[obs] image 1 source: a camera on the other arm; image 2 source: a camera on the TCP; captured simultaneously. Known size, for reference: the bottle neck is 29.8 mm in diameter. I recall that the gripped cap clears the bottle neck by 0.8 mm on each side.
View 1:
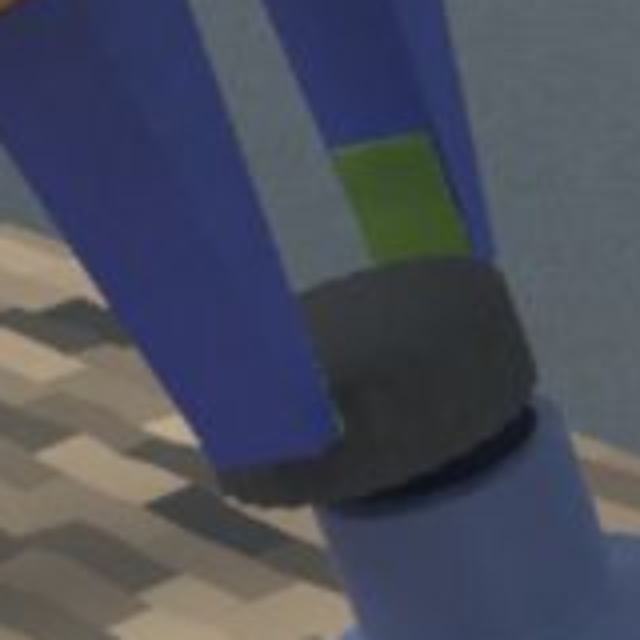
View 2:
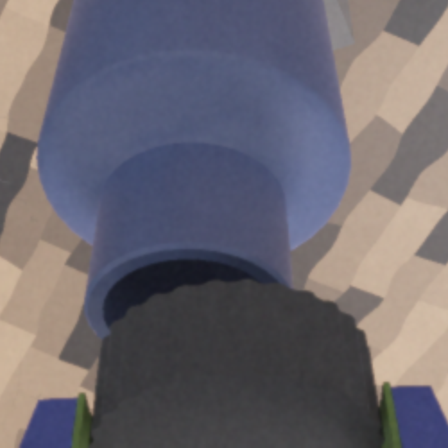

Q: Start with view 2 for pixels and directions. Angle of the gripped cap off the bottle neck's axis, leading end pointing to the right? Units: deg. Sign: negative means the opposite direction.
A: 0
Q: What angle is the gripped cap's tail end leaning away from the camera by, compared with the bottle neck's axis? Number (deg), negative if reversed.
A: +1
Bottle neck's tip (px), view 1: (434, 449)
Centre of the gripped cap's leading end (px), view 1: (380, 426)
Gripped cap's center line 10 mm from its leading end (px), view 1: (348, 345)
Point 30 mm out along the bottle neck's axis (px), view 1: (345, 205)
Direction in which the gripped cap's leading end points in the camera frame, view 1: [0.27, 0.88, 0.40]
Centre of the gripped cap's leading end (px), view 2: (234, 361)
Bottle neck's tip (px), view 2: (189, 314)
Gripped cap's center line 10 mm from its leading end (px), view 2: (236, 436)
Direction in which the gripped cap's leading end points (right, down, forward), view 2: [-0.01, -0.60, 0.80]
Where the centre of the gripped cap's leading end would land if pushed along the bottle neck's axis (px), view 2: (233, 319)
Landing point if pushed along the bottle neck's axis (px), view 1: (399, 477)
